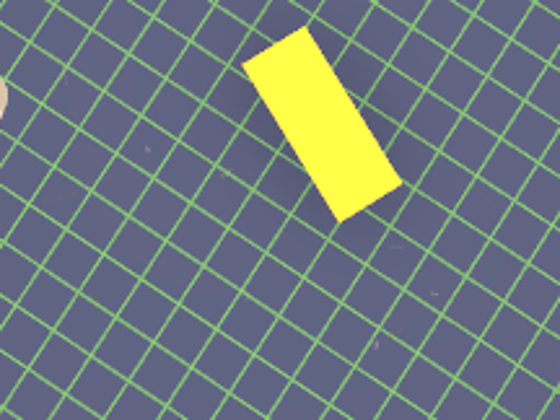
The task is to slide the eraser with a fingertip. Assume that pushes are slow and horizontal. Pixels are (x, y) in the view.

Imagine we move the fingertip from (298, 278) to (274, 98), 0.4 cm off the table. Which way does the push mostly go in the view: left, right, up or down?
up

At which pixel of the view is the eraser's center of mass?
(321, 123)

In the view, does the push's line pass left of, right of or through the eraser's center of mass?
Left of it

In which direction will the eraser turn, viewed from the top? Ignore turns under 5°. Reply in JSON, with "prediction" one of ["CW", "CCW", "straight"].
{"prediction": "CW"}
